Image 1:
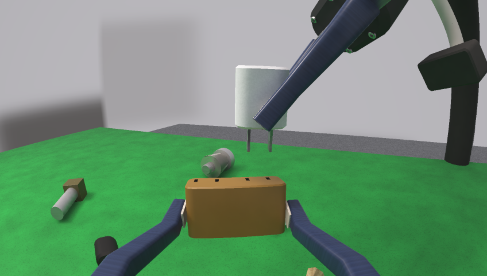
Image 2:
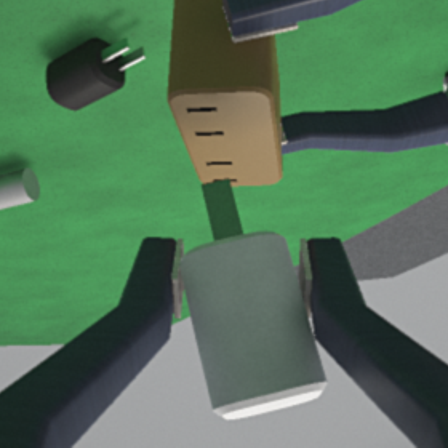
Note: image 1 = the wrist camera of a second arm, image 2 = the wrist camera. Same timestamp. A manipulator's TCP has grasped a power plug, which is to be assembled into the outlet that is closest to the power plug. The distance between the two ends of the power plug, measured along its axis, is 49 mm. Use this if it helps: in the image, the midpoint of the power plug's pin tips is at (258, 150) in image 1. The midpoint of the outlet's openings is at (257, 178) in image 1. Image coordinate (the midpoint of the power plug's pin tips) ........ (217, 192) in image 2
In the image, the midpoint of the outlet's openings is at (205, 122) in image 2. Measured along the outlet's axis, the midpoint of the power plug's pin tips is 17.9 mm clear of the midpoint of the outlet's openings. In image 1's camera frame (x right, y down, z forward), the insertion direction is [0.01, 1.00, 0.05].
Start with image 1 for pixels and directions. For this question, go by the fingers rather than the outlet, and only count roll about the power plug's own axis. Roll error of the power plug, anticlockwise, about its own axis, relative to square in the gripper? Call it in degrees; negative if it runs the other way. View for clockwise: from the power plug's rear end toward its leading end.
2.8
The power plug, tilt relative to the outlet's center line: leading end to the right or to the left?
Left
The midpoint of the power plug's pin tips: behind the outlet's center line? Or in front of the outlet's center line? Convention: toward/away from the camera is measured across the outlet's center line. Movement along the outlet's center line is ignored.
In front
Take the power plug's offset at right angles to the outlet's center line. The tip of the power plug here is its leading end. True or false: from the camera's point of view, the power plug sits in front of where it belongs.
True
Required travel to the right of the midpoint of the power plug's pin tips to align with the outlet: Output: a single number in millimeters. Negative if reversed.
-1
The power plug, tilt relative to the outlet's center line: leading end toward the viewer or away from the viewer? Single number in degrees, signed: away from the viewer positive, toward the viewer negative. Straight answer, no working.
13.2
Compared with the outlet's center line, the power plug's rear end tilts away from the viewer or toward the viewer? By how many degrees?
13.2° toward
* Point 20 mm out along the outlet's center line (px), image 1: (257, 146)
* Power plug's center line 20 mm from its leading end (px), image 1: (260, 117)
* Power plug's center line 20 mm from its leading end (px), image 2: (238, 276)
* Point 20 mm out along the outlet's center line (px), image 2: (203, 202)
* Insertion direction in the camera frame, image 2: [-0.02, -0.85, 0.52]
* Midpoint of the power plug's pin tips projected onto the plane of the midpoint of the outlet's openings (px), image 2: (218, 121)
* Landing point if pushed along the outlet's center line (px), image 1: (259, 180)
